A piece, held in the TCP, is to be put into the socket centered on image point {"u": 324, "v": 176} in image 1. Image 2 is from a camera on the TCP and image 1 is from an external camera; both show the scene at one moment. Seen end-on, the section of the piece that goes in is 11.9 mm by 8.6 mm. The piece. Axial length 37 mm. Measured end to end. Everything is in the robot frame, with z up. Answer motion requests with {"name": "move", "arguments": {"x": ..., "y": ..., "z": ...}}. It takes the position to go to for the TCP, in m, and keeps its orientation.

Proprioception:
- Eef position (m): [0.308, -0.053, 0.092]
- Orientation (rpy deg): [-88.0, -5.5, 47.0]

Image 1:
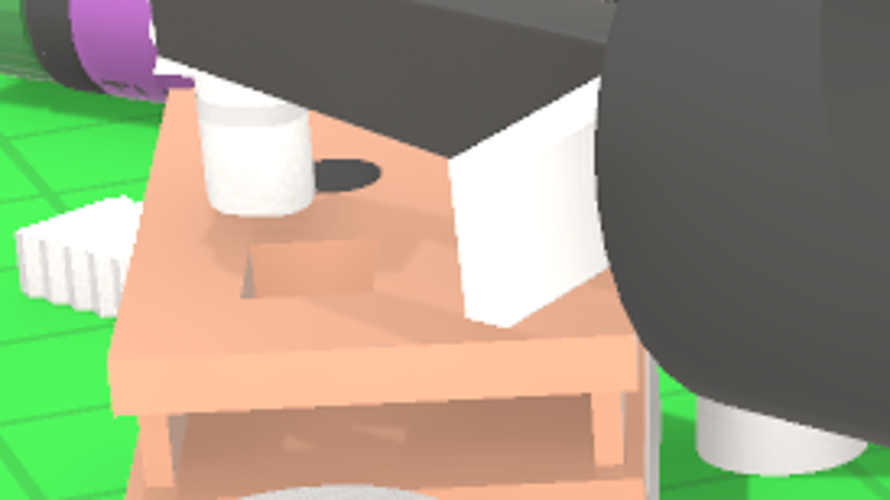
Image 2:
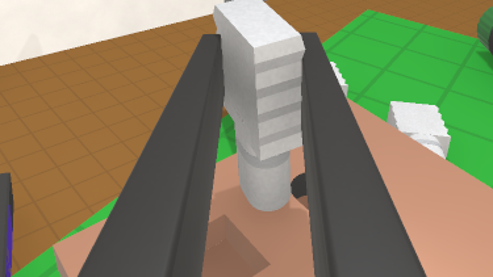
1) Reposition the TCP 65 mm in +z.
{"name": "move", "arguments": {"x": 0.308, "y": -0.053, "z": 0.157}}
